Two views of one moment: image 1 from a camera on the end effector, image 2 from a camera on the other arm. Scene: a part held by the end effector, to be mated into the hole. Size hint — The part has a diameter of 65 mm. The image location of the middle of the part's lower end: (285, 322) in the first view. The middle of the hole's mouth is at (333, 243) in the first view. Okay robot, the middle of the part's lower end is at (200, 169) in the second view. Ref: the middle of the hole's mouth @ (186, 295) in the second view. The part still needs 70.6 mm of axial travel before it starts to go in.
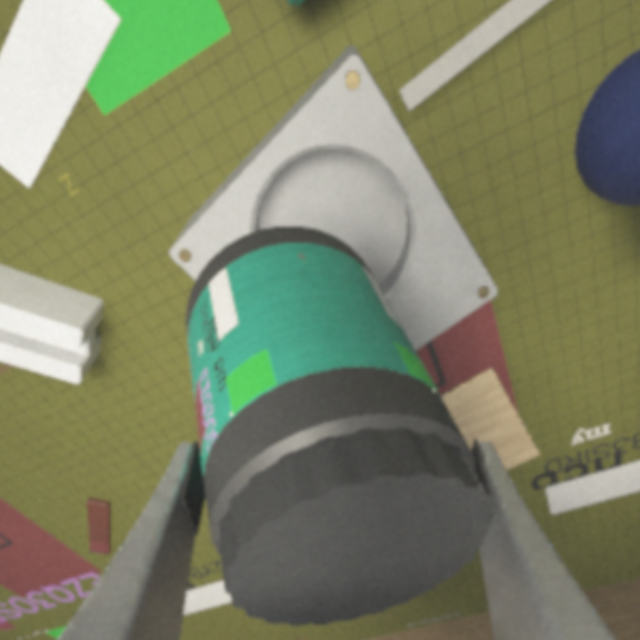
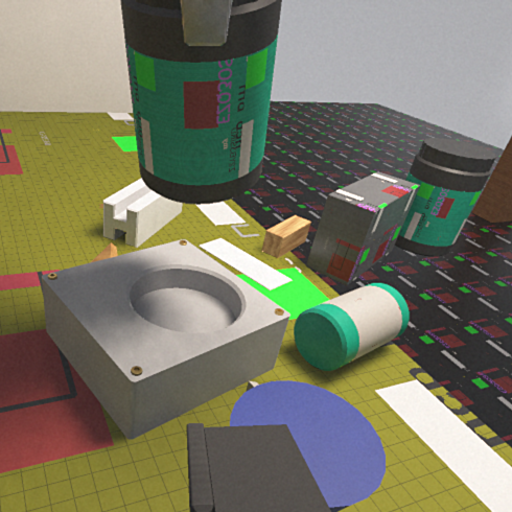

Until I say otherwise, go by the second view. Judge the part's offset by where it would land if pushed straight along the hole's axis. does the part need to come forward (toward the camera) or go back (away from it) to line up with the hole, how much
forward, 16.0 mm
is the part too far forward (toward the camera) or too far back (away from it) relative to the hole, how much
too far back, 16.0 mm
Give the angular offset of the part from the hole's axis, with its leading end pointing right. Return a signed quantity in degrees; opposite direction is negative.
+7
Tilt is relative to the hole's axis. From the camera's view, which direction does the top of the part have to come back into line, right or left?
Right
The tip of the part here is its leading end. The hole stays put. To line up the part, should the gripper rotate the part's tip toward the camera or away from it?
Rotate the tip 14° toward the camera.
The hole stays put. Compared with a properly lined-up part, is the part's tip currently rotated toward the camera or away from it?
The tip is rotated 14° away from the camera.
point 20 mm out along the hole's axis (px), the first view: (333, 261)
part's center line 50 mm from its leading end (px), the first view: (318, 424)
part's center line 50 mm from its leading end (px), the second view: (200, 72)
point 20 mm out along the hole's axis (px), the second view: (190, 266)
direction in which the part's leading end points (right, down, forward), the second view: [0.04, 0.64, 0.77]
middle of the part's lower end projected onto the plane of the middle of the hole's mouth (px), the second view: (185, 280)
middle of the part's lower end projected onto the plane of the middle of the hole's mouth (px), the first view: (296, 246)
